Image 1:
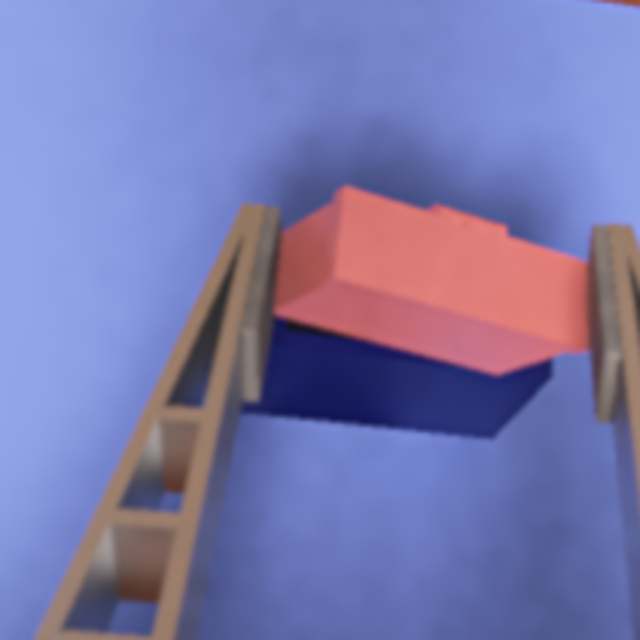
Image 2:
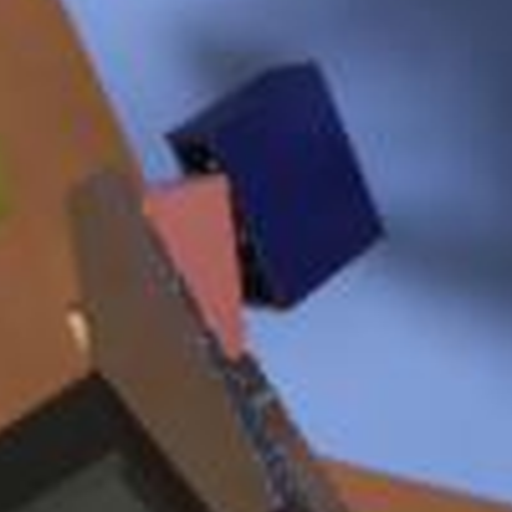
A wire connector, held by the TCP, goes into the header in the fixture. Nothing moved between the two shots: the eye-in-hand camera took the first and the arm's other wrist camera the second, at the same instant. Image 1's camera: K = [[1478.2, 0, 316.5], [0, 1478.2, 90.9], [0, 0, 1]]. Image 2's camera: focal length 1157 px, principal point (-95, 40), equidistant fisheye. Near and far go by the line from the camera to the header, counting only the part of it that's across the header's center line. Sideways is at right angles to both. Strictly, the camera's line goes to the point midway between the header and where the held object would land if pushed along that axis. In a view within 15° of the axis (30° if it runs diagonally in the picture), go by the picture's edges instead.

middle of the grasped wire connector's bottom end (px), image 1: (390, 305)
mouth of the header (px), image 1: (413, 305)
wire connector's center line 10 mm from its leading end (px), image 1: (440, 283)
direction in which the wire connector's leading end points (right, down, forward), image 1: [-0.46, 0.34, 0.82]
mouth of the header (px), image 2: (226, 223)
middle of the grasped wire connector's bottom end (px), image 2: (219, 263)
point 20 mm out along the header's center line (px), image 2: (126, 290)
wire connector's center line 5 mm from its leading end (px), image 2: (194, 271)
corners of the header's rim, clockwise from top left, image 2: (174, 143), (208, 141), (277, 302), (241, 298)
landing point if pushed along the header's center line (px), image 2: (245, 245)
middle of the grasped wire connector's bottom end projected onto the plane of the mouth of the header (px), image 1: (379, 324)
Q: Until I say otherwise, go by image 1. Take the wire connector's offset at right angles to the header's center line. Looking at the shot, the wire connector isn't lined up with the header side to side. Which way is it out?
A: Left
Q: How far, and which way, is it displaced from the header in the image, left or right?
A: 2.1 mm left
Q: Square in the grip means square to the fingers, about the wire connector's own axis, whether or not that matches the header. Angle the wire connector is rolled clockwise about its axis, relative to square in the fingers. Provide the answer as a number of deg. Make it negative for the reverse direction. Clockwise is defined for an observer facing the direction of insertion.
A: 3
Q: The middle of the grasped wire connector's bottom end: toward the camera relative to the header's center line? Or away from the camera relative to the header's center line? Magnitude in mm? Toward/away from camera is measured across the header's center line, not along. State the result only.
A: toward, 4.0 mm
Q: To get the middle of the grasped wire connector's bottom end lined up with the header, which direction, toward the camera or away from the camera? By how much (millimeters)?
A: away, 4.0 mm
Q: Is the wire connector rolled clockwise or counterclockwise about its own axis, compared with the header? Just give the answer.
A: clockwise
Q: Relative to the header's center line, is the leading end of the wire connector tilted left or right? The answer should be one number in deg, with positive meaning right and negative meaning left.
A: -18
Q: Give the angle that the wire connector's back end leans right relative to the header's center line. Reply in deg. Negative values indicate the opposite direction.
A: 18
